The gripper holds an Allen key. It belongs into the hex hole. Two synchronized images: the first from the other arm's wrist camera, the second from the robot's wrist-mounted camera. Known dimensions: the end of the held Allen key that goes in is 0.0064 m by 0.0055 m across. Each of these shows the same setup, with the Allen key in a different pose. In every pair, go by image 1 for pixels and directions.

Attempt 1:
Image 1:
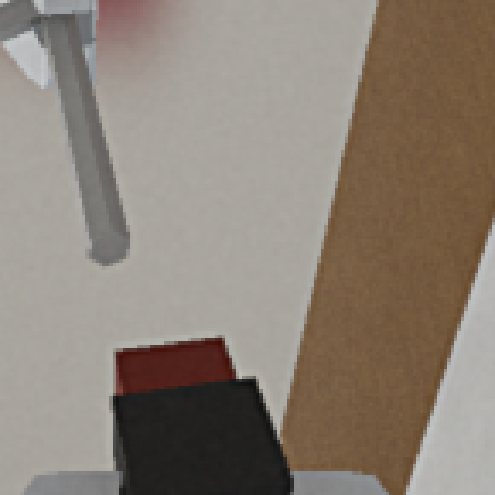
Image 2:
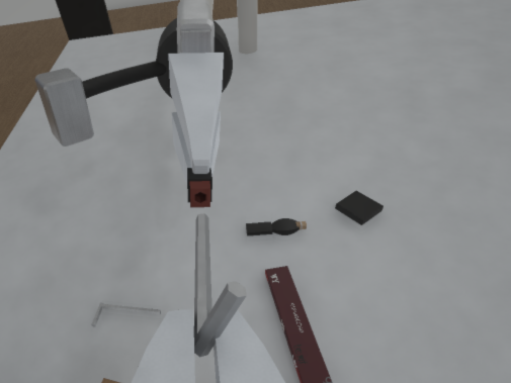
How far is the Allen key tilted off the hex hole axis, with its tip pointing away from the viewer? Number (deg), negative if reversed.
2
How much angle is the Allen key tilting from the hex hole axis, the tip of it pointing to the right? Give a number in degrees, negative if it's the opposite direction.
-1
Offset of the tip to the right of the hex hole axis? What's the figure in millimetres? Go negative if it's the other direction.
-3
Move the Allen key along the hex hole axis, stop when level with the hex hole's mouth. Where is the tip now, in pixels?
(141, 382)
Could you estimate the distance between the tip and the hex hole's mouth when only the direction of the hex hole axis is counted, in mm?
26 mm

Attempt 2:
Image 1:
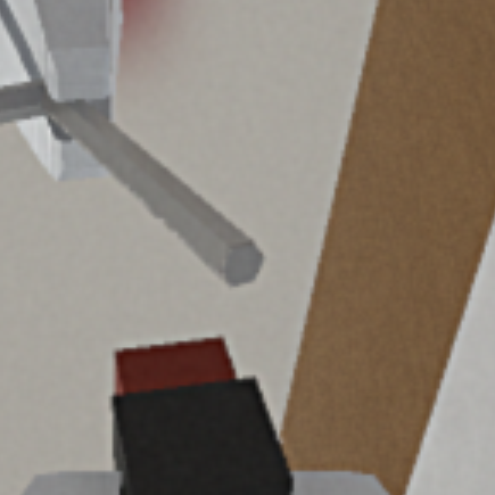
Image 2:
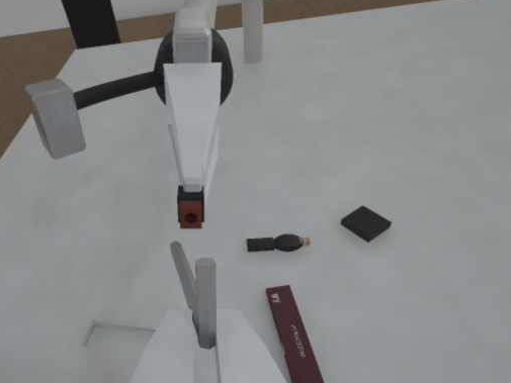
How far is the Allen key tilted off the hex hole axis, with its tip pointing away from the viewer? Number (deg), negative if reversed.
-8
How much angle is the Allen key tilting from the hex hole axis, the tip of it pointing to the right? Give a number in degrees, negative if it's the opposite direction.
15
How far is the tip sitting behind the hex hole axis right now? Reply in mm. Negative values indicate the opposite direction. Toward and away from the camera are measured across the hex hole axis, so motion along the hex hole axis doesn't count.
-5
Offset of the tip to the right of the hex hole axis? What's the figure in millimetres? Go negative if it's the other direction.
12
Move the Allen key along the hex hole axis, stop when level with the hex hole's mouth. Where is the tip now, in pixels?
(261, 312)
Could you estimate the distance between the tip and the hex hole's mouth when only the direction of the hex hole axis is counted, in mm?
9 mm
